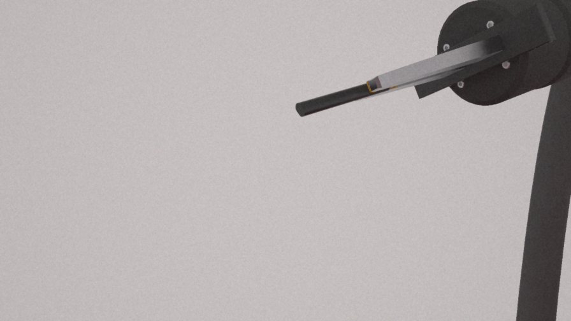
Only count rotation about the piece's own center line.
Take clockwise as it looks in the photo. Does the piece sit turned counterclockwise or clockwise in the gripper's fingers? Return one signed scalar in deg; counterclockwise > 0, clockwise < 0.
+22
